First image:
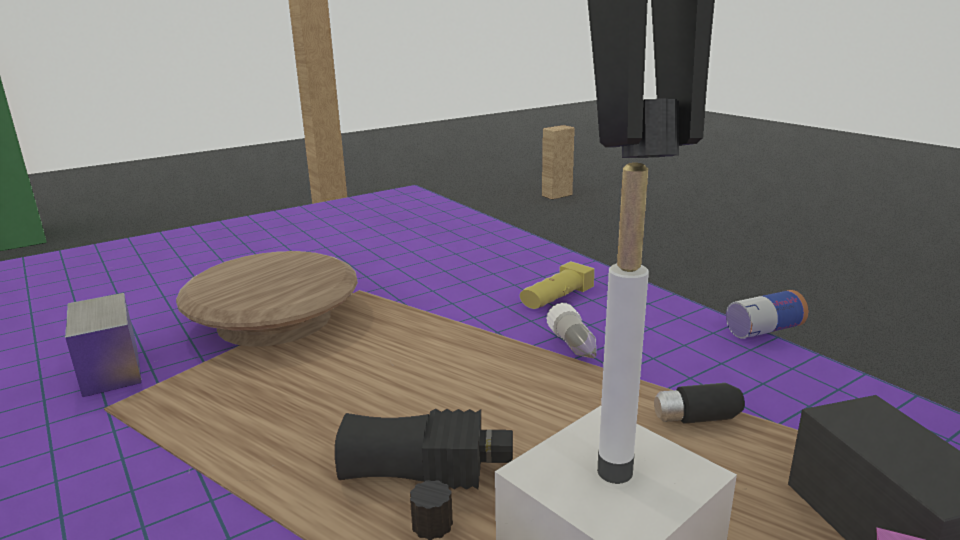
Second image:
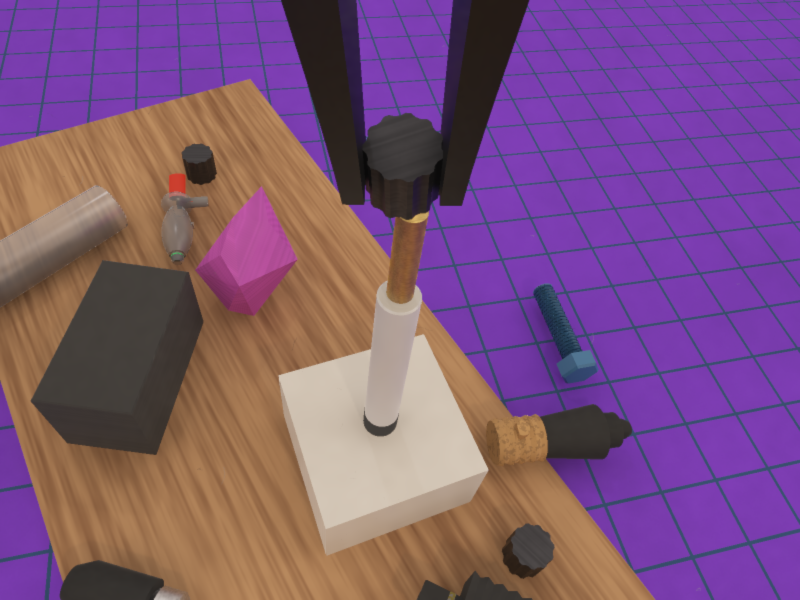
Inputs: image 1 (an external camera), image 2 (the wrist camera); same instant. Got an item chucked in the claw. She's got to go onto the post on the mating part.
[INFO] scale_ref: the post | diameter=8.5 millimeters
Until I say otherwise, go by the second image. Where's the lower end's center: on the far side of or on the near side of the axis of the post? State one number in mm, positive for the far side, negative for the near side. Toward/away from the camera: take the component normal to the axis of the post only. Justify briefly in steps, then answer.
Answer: The second image: lower end at (402, 187), post at (413, 206)
The first image: lower end at (649, 156), post at (635, 164)
Let g be the gap along the axis, d the offset away from the second image's camera, and s the offset to the right in the second image
s ≈ -3.3 mm
In the second image it looks 4.4 mm out along the axis: 0.71 g + 0.71 d + 0.01 s = 4.4
In the first image it looks 2.8 mm out along the axis: 0.97 g - 0.2 d - 0.11 s = 2.8
Solving: g = 3.2 mm, d = 3.1 mm
=> +3.1
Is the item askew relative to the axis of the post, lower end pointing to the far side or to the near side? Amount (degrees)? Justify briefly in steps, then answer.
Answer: If it were straight, the item would be seen about 47° from end-on
It's seen about 31° from end-on
Its back end leans 47 - 31 = 16° to the near side, so its lower end points to the far side
=> 16° to the far side
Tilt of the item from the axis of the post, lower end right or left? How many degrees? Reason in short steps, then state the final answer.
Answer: Lower end at (402, 187)
10 mm back along its center line: (403, 165)
If it were straight, that would be at (406, 157)
The difference has a component of 2.4 px left
At about 4.14 px/mm, that's 2.4 / 4.14 = 0.6 mm
Its back end leans asin(0.6 / 10) = 3° that way, so its lower end points right
=> 3° right
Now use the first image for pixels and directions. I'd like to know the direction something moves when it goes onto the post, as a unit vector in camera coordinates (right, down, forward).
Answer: [0.02, 0.93, 0.38]
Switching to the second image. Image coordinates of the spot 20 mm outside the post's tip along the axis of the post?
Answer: (422, 145)
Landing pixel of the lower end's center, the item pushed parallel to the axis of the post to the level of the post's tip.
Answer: (401, 196)
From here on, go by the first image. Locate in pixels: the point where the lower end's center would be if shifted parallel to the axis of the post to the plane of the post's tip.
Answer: (649, 165)
